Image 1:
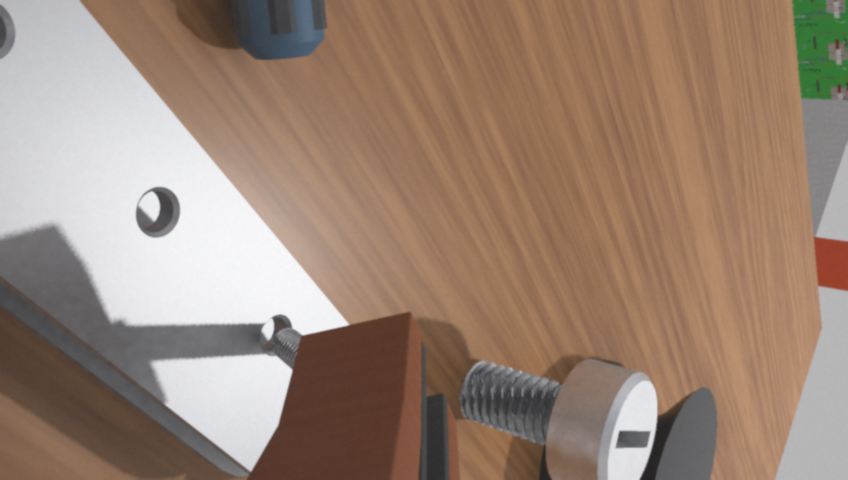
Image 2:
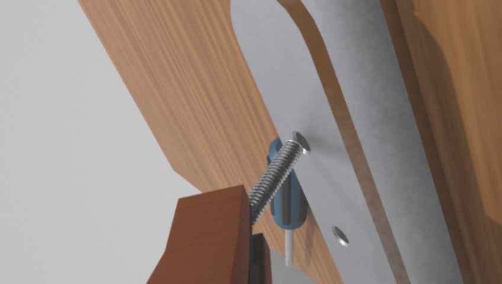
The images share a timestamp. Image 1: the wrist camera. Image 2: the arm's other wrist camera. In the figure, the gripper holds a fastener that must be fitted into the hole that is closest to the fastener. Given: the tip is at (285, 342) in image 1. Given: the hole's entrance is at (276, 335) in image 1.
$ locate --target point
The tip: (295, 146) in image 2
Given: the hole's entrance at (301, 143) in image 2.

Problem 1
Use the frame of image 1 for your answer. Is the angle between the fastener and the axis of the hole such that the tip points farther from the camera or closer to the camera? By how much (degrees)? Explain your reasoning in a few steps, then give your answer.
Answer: Tip at (285, 342)
10 mm back along its center line: (308, 361)
If it were straight, that would be at (325, 355)
The difference has a component of 11.3 px closer to the camera
At about 3.8 px/mm, that's 11.3 / 3.8 = 3.0 mm
Its back end leans asin(3.0 / 10) = 17° that way, so its tip points farther from the camera
Final answer: Farther, 17 degrees

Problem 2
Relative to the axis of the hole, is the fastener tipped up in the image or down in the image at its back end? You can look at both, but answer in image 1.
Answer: Down
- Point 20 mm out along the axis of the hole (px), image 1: (357, 361)
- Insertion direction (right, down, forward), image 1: [-0.79, -0.15, 0.59]
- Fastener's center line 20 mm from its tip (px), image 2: (257, 201)
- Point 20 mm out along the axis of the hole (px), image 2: (245, 181)
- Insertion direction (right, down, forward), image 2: [0.80, -0.52, 0.31]
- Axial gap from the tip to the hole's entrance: 2.4 mm
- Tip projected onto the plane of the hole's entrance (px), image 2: (301, 141)
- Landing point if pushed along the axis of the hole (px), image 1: (276, 339)

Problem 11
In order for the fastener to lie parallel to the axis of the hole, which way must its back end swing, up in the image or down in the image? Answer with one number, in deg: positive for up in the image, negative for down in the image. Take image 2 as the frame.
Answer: 19

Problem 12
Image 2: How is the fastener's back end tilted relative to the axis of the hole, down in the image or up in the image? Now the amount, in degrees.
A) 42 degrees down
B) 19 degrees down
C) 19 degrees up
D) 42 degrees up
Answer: B
